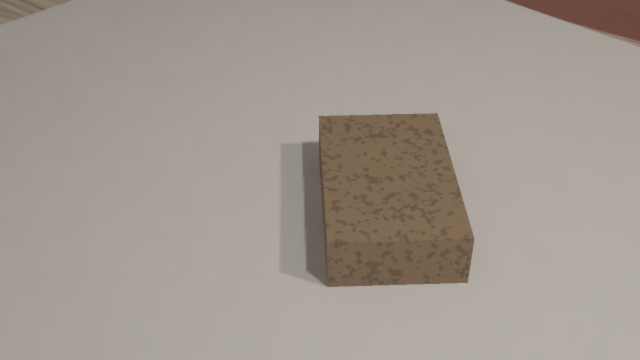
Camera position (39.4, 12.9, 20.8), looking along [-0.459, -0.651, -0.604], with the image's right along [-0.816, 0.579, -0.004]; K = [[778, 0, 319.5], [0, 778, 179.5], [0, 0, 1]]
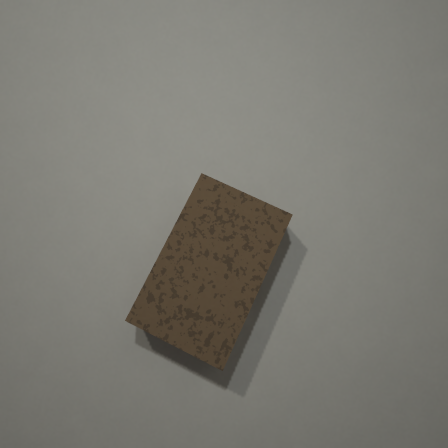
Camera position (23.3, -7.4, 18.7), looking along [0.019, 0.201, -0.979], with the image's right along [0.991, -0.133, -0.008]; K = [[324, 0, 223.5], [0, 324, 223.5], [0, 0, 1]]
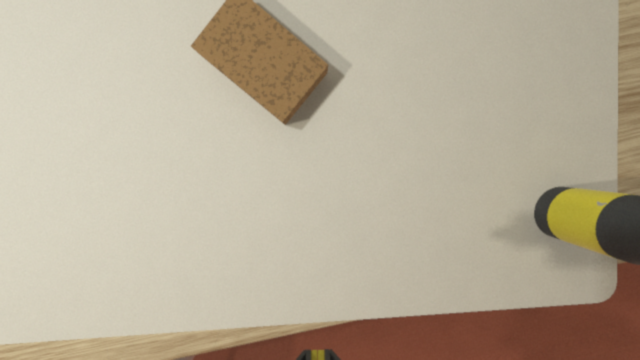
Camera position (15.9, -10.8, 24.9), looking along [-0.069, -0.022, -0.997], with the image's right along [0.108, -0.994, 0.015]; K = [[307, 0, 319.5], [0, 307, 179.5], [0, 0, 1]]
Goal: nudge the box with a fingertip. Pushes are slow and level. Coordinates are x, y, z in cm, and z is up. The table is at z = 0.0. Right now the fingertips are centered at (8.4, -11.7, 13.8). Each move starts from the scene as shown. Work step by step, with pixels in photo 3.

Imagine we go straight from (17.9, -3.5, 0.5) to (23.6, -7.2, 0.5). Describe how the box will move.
Center of mass: (262, 60)
Path: (225, 121) to (279, 53)
Looking along the push, its line passes 0.5 cm right of the center of mass.
Pushing on the right turns it counterclockwise.
Answer: It slides, and turns counterclockwise by about 40° (seen from above).

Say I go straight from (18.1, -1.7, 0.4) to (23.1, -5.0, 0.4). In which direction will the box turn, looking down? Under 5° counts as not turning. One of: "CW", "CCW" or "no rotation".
Center of mass: (262, 60)
Path: (202, 116) to (249, 56)
Looking along the push, its line passes 1.1 cm left of the center of mass.
Pushing on the left turns it clockwise.
Answer: CW

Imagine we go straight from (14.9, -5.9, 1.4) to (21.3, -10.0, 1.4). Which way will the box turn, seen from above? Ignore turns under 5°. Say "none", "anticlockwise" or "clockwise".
Center of mass: (262, 60)
Path: (249, 162) to (312, 84)
Looking along the push, its line passes 4.1 cm right of the center of mass.
Pushing on the right turns it counterclockwise.
Answer: anticlockwise

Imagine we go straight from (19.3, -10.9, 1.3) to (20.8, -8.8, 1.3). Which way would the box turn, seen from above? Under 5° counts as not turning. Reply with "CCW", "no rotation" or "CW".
Center of mass: (262, 60)
Path: (321, 113) to (295, 90)
The line of the push goes through the center of mass.
That leaves almost no lever to turn it.
Answer: no rotation

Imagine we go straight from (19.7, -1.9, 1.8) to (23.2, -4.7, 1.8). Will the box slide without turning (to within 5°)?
Center of mass: (262, 60)
Path: (200, 92) to (242, 48)
Looking along the push, its line passes 1.4 cm left of the center of mass.
Pushing on the left turns it clockwise.
Answer: No

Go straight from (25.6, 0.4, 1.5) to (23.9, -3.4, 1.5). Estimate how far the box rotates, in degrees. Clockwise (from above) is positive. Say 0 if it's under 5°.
Center of mass: (262, 60)
Path: (176, 7) to (226, 38)
The line of the push goes through the center of mass.
That leaves almost no lever to turn it.
Answer: 0
